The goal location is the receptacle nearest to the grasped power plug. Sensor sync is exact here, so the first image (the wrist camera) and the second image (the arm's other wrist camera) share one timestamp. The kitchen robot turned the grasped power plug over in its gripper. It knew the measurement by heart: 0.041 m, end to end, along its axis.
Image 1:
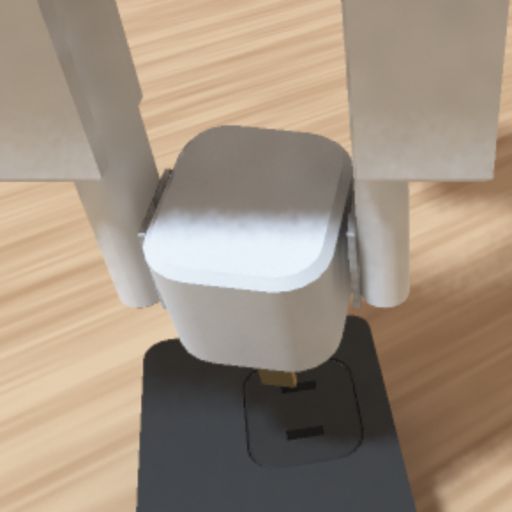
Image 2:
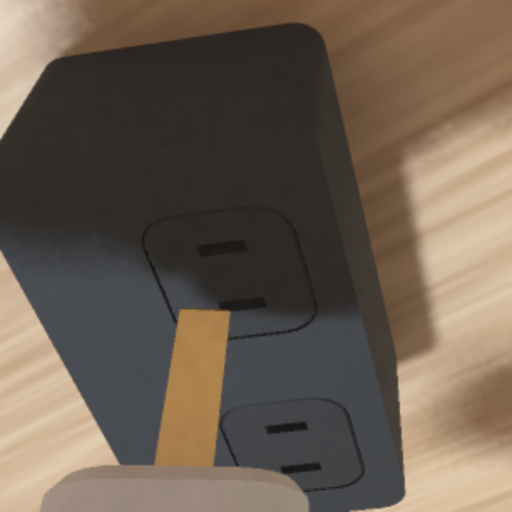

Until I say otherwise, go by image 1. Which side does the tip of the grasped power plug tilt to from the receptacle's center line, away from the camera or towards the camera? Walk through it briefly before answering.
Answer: Tip at (286, 356)
30 mm back along its center line: (262, 247)
If it were straight, that would be at (261, 223)
The difference has a component of 20.9 px towards the camera
At about 3.63 px/mm, that's 20.9 / 3.63 = 5.8 mm
Its tail end leans asin(5.8 / 30) = 11° that way, so its tip points away from the camera
Answer: away

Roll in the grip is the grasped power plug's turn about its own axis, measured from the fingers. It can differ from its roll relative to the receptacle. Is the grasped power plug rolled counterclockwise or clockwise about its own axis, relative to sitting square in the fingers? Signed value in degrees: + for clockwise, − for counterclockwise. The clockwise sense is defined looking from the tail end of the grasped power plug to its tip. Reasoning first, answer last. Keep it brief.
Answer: Across its tip, its midline runs from (270, 354) to (302, 358)
Square in the fingers, that would run from (270, 356) to (302, 356)
So it's rolled about 7° clockwise
Answer: 7

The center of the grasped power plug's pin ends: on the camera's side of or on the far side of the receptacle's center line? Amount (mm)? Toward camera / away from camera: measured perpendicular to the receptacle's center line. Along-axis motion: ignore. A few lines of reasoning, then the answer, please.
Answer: Image 1: tip at (286, 356), receptacle at (301, 409)
Image 2: tip at (203, 332), receptacle at (232, 277)
Let g be the gap along the axis, d the offset away from image 1's camera, and s the offset to the right in image 1
s ≈ -1.0 mm
In image 1 it looks 10.6 mm out along the axis: 0.68 g + 0.74 d = 10.6
In image 2 it looks 6.7 mm out along the axis: 0.8 g - 0.55 d - 0.22 s = 6.7
Solving: g = 11.0 mm, d = 4.2 mm
Answer: far side, 4.2 mm

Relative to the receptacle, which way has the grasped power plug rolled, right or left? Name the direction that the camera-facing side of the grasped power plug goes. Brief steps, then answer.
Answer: Across its tip, its midline runs from (270, 354) to (302, 358)
Matched to the receptacle, that would run from (270, 358) to (302, 353)
So it's rolled about 19° left
Answer: left
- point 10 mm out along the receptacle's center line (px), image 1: (295, 374)
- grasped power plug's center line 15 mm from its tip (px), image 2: (184, 472)
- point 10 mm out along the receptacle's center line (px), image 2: (221, 343)
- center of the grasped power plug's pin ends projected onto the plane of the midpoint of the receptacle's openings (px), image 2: (217, 259)
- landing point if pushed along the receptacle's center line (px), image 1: (293, 395)

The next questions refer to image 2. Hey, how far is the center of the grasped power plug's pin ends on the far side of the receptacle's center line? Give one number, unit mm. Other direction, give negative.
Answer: -3.6

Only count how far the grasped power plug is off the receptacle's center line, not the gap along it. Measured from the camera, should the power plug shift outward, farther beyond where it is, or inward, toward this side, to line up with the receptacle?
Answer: Outward

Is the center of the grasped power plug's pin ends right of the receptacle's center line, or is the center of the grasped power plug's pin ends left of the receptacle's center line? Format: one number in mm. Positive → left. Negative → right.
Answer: 2.6

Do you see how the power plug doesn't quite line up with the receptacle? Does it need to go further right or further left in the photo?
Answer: It needs to go further right.
